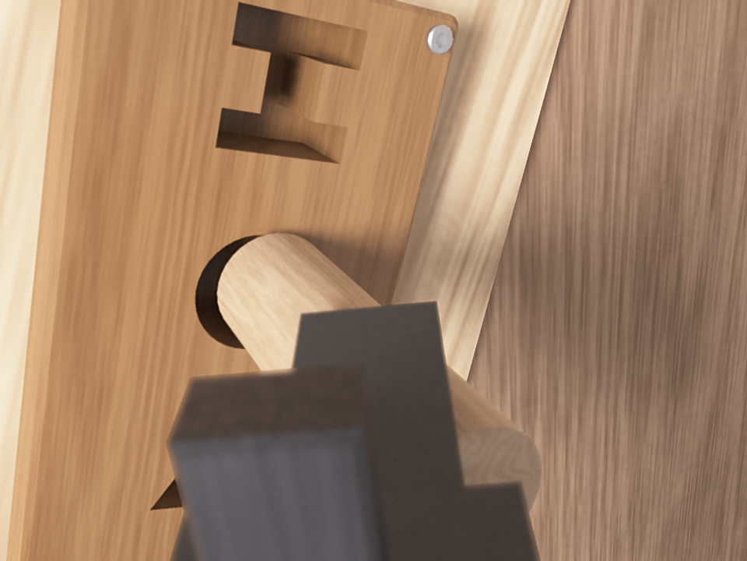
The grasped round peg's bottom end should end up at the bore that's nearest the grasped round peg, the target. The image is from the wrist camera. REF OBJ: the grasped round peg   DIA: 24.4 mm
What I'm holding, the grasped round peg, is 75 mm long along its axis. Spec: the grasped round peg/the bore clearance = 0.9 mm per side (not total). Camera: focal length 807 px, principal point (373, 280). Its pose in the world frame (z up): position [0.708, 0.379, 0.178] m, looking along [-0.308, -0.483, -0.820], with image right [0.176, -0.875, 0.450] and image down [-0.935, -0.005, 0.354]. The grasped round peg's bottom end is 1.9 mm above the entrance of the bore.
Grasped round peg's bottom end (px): (273, 287)
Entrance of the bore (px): (255, 293)
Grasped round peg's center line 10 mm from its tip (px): (291, 307)
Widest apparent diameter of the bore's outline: 123 px
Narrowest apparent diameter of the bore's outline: 107 px
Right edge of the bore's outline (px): (312, 282)
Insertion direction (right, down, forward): [-0.45, -0.35, 0.82]
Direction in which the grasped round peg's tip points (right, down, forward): [-0.46, -0.39, 0.80]
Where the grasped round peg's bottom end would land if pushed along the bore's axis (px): (270, 284)
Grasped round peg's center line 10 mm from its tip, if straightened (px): (290, 305)
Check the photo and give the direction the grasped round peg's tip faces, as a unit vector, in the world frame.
[0.04, 0.02, -1.00]
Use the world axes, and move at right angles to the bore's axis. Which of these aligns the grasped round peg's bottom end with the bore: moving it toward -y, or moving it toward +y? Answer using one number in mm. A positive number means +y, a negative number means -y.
3.1
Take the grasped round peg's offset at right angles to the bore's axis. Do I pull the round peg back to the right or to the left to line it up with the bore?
left
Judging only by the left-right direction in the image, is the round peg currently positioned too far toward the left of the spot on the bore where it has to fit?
No
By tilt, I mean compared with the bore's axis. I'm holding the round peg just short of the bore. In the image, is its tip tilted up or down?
Up
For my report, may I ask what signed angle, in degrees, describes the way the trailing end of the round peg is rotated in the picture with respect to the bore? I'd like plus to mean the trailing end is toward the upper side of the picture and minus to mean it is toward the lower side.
-2°
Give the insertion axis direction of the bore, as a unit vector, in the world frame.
[0.00, 0.00, -1.00]
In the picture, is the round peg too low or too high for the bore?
It's too high in the picture.
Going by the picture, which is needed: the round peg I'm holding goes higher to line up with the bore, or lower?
lower
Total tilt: 2°
